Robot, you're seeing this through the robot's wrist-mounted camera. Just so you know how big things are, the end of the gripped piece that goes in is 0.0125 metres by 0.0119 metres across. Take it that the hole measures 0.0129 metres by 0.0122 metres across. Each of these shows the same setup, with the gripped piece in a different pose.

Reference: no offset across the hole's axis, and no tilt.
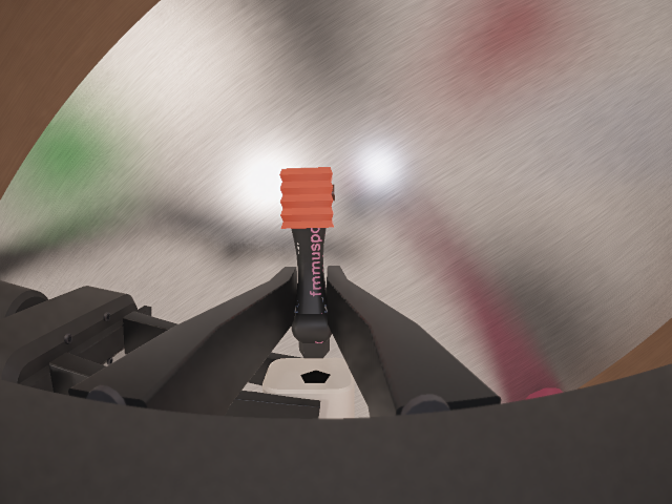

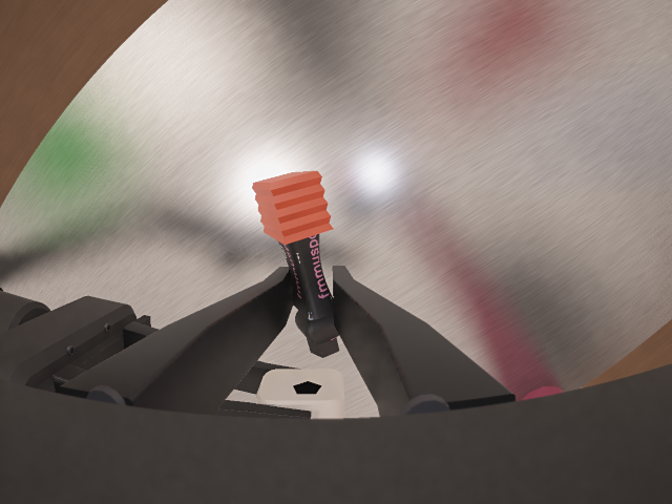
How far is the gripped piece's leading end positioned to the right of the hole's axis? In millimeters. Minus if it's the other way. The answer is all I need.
9
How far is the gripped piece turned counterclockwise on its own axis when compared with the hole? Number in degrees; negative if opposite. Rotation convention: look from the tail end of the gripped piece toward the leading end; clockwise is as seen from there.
23
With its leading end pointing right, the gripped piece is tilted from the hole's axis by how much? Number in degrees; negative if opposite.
12
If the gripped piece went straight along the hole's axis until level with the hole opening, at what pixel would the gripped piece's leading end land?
(327, 388)
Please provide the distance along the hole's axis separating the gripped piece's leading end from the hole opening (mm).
18

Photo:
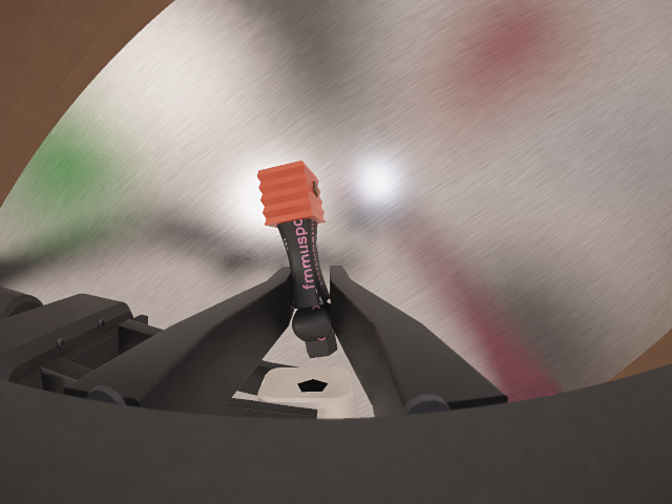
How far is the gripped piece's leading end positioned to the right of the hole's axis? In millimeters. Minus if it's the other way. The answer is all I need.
4
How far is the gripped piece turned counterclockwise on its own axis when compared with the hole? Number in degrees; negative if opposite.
-7
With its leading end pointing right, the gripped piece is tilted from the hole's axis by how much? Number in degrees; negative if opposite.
8
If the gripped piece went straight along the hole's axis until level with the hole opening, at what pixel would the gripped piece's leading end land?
(322, 385)
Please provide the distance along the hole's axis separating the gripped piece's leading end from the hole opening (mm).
14

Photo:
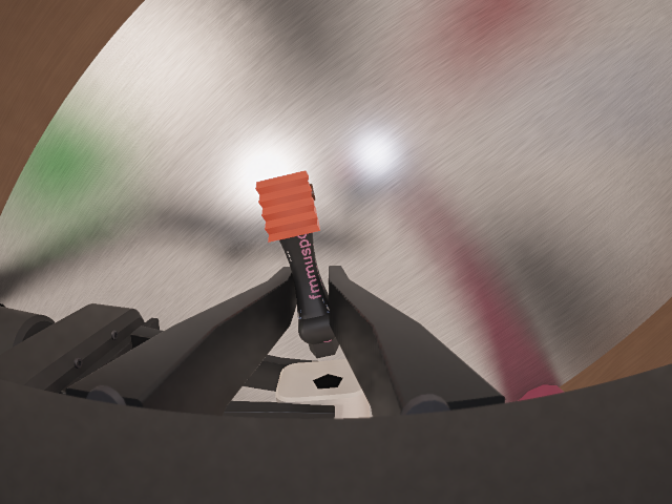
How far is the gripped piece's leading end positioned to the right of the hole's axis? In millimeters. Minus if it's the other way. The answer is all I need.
0
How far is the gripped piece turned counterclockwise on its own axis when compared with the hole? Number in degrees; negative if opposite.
3
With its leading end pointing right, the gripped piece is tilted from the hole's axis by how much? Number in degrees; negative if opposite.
7
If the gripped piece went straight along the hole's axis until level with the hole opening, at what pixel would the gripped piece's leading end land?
(328, 376)
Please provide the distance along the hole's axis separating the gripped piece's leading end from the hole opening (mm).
12
